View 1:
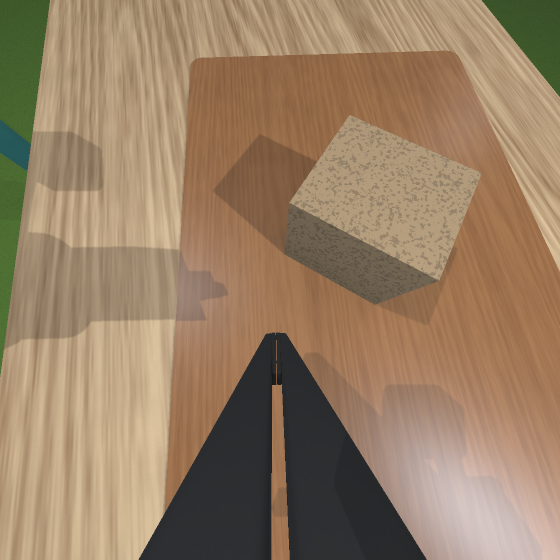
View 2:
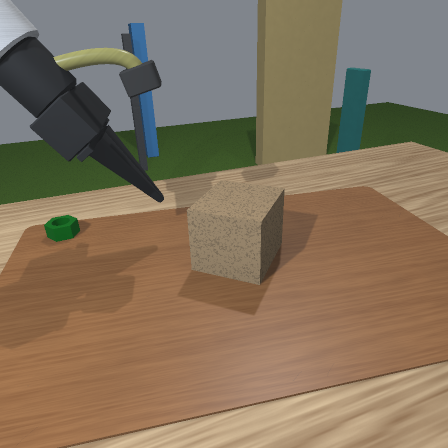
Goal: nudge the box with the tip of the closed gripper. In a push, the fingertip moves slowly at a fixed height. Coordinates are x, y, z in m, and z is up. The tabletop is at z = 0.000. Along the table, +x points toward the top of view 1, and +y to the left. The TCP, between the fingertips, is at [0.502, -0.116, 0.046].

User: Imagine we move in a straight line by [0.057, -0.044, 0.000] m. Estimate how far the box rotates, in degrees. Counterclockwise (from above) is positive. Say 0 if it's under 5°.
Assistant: 0
